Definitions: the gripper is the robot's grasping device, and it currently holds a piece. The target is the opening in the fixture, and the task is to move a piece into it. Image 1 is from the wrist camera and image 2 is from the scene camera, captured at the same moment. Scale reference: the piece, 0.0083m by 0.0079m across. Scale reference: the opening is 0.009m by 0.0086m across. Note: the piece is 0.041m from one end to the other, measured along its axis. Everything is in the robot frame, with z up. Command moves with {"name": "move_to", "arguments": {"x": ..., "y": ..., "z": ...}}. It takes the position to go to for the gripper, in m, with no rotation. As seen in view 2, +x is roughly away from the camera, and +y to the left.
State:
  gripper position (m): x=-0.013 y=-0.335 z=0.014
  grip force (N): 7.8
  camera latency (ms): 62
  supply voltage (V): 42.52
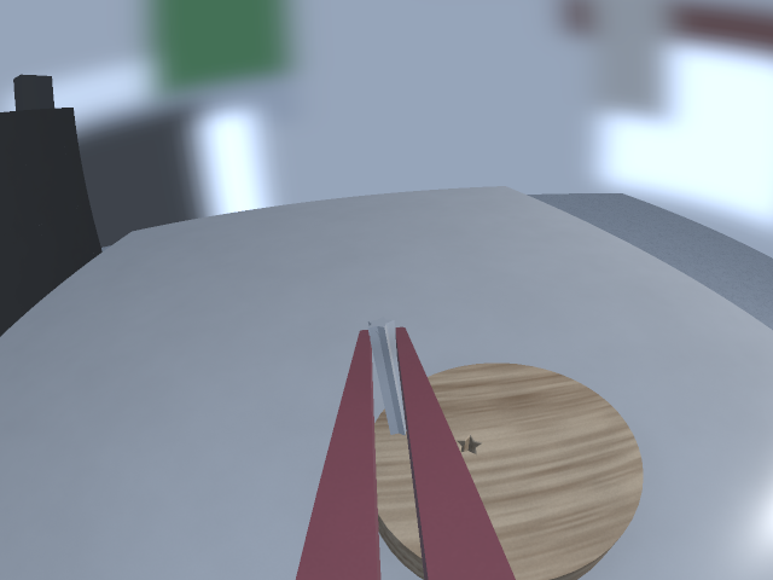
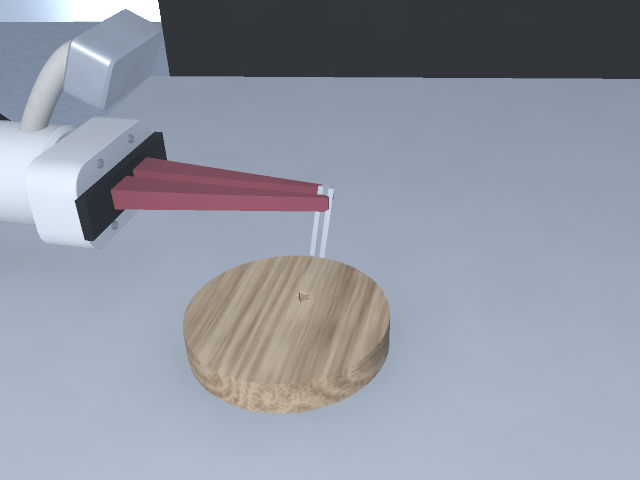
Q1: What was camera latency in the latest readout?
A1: 62 ms

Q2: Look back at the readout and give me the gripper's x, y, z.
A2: x=-0.013 y=-0.335 z=0.014

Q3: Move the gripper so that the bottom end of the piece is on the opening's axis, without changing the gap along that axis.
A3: {"name": "move_to", "arguments": {"x": -0.037, "y": -0.329, "z": 0.014}}
